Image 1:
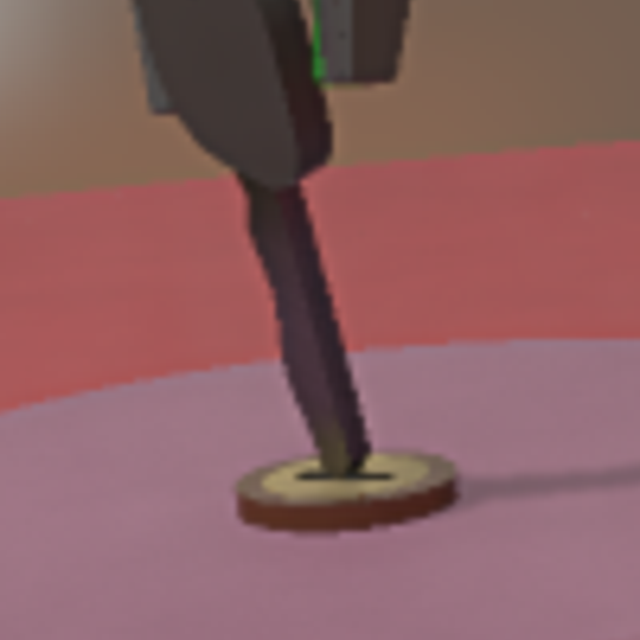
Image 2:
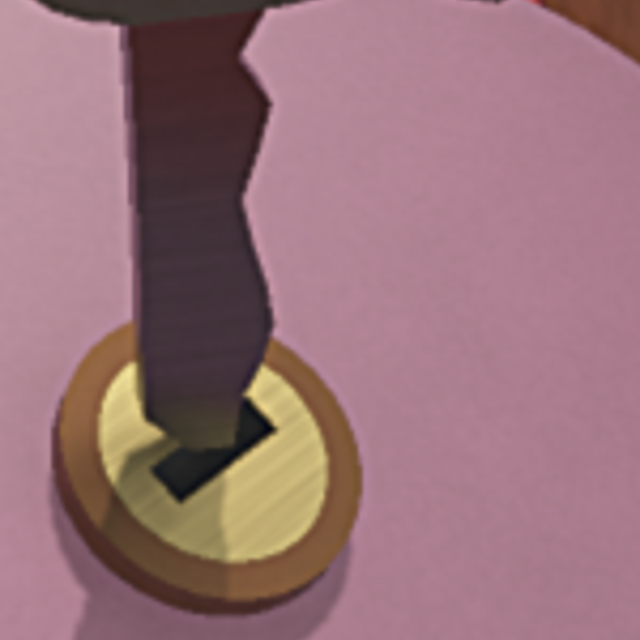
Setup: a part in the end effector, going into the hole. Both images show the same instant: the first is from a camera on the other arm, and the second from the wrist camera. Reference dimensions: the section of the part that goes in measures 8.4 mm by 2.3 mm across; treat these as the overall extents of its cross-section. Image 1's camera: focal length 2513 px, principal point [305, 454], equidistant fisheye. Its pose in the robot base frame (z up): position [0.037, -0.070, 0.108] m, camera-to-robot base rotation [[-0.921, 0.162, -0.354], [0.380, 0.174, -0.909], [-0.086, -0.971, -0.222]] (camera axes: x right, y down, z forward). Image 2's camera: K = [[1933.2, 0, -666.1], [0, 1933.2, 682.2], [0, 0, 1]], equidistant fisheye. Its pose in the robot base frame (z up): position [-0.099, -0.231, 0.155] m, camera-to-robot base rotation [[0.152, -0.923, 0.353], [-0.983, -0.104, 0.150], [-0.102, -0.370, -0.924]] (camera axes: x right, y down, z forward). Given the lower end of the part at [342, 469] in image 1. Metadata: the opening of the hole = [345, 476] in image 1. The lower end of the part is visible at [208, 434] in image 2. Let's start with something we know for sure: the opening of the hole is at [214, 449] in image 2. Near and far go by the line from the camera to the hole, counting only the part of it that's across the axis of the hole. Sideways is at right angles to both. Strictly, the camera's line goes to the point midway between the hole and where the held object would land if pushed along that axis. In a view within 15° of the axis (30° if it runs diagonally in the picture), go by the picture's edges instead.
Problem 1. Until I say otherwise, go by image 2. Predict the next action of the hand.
Tilt the part's top 21° to the right and 6° nearer to the camera, pivoting on its lower end. Turn it 34° anticlockwise, as seen from its top. Shift the part 0.8 mm to the right. Then slide it straight in.
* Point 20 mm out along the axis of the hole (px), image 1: [326, 245]
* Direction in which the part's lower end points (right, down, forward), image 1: [0.23, 0.82, 0.53]
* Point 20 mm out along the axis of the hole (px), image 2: [327, 260]
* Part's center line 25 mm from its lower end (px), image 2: [207, 78]
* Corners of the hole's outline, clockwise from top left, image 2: [147, 469], [248, 395], [279, 430], [179, 506]
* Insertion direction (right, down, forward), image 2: [0.10, 0.37, 0.92]
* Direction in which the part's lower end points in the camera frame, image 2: [0.30, 0.62, 0.73]
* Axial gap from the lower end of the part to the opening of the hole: 0.8 mm
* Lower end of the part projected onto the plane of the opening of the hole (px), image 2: [204, 440]
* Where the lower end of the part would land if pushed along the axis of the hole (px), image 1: [342, 478]
